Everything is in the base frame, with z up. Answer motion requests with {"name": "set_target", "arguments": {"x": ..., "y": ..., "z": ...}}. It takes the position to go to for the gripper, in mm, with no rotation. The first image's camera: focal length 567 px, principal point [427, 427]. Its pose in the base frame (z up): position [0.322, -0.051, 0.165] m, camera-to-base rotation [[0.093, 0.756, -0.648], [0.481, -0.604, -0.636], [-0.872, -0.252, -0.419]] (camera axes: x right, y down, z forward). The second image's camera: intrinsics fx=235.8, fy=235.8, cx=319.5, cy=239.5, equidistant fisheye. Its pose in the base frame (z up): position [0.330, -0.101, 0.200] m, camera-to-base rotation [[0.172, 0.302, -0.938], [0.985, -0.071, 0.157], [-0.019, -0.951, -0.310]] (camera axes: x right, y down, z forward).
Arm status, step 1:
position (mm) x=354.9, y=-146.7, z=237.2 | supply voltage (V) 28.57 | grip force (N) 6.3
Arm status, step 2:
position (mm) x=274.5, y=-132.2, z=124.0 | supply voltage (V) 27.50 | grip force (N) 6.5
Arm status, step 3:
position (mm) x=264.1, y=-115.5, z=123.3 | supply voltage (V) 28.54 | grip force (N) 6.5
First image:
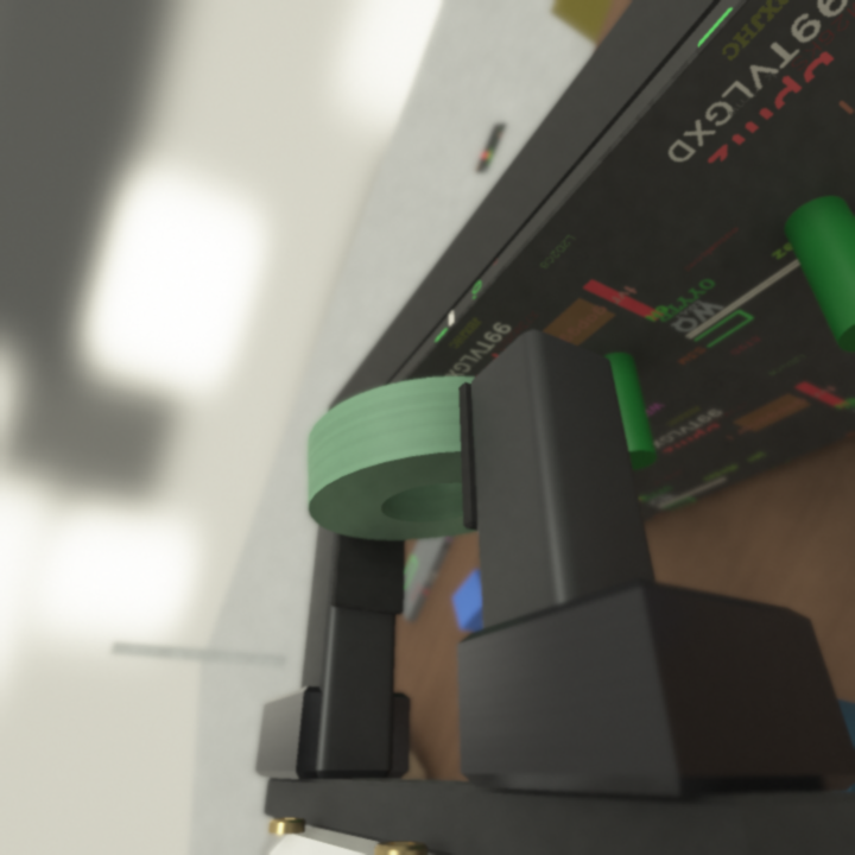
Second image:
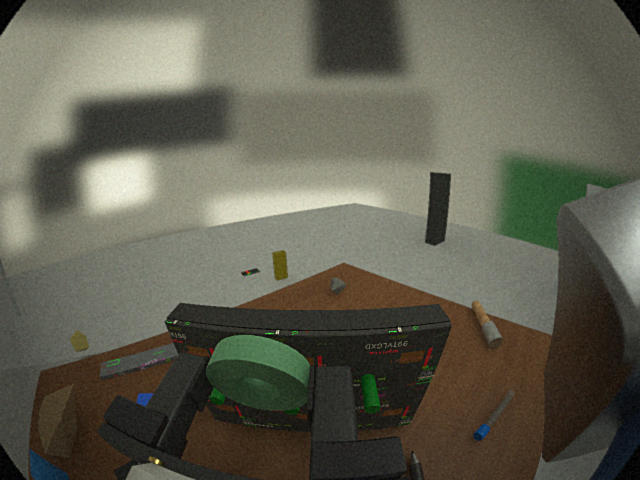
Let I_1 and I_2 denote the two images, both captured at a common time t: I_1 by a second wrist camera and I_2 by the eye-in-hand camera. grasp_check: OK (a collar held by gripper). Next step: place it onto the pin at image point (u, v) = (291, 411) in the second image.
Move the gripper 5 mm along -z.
{"name": "set_target", "arguments": {"x": 264.1, "y": -115.5, "z": 118.3}}

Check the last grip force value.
6.5 N

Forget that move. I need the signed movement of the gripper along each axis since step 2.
x=-10.4, y=16.7, z=-0.7
